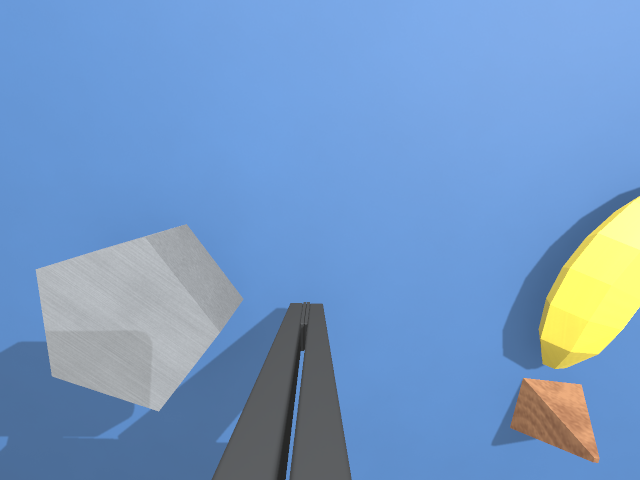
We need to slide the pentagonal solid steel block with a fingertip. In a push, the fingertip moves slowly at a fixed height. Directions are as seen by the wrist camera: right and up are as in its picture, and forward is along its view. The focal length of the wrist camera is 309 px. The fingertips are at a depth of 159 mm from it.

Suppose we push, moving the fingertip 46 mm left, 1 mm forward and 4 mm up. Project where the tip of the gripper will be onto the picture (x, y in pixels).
(217, 307)

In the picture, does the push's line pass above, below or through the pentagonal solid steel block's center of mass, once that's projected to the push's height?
Through it

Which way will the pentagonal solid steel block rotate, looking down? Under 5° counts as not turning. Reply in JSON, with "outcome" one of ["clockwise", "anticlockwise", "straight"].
{"outcome": "straight"}

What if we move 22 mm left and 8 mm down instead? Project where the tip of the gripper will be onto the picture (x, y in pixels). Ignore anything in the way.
(264, 329)

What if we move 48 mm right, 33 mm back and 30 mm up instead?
(421, 261)

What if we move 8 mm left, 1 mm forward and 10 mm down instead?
(290, 333)
